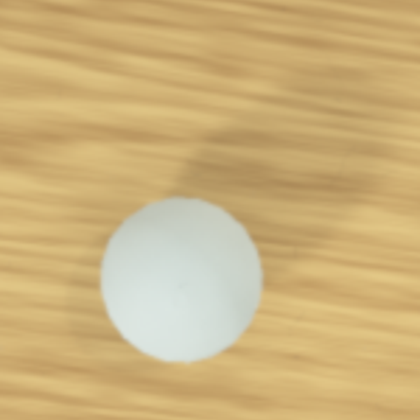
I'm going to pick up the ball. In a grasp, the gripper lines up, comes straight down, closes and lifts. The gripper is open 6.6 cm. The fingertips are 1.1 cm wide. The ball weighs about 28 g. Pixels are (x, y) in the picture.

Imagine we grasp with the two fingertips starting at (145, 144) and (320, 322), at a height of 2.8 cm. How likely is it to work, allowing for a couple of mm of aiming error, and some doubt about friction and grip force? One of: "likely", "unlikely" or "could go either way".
could go either way
